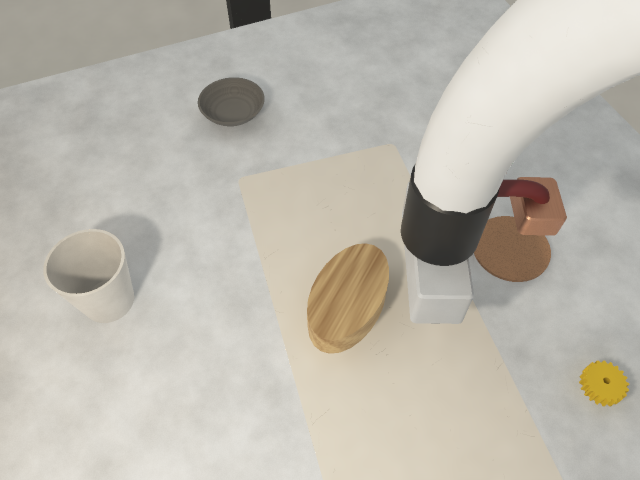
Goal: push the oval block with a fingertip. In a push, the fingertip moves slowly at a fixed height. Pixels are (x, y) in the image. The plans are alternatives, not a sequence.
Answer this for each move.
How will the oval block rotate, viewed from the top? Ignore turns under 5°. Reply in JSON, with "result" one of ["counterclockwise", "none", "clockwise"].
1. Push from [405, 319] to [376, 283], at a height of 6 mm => {"result": "counterclockwise"}
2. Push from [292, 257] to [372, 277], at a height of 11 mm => {"result": "clockwise"}
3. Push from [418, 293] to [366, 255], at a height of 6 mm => {"result": "counterclockwise"}
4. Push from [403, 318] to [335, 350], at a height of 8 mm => {"result": "clockwise"}
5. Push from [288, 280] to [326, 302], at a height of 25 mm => {"result": "counterclockwise"}
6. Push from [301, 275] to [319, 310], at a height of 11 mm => {"result": "counterclockwise"}
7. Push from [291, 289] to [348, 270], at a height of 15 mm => {"result": "clockwise"}
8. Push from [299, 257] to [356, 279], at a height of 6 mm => {"result": "clockwise"}
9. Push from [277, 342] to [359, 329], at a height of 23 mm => {"result": "counterclockwise"}
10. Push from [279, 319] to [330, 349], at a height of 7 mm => {"result": "counterclockwise"}
